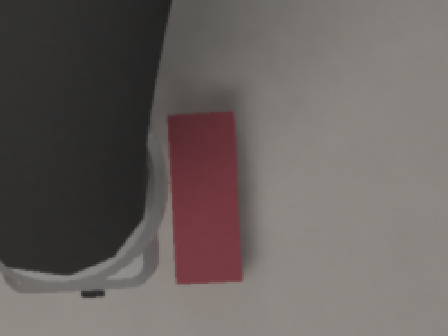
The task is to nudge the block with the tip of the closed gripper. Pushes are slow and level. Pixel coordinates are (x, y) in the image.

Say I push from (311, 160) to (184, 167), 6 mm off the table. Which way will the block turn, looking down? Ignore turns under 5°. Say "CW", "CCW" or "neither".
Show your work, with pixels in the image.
In the image, it goes mostly left.
The center of mass is at (205, 198).
The push's line passes above the center of mass.
Pushing left, above the center of mass, turns it counterclockwise.
Answer: CCW
